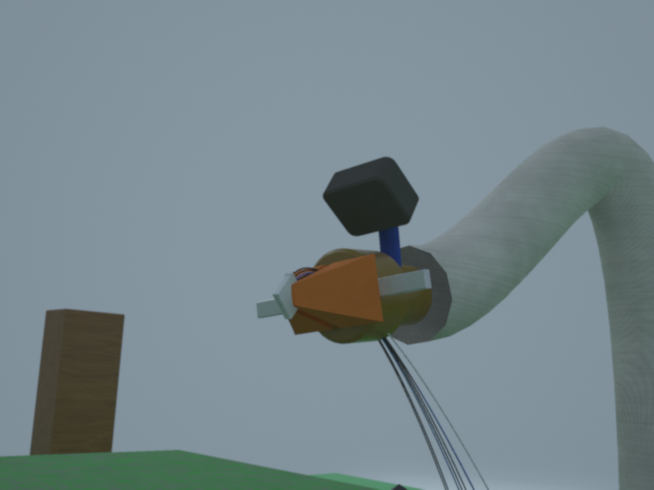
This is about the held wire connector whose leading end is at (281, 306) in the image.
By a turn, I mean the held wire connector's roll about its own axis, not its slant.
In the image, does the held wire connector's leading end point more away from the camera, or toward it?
Toward
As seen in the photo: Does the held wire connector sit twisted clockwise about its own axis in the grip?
Yes
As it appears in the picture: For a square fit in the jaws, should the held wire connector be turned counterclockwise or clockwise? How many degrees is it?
9° counterclockwise
